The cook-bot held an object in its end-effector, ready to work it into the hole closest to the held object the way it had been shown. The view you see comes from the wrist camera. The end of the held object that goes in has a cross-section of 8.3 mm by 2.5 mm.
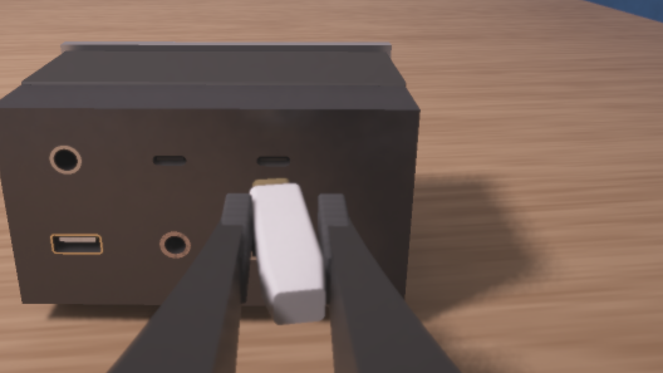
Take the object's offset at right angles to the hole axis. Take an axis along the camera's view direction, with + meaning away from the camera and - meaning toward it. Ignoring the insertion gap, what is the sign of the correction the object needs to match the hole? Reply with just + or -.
+

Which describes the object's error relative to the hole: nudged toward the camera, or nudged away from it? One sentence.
It's nudged toward the camera.

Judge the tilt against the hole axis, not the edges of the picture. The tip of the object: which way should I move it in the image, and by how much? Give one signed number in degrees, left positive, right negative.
-8°

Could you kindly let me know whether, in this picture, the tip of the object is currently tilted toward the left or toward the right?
The tip is tilted toward the left.

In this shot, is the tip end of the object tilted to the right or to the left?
It's tilted to the left.
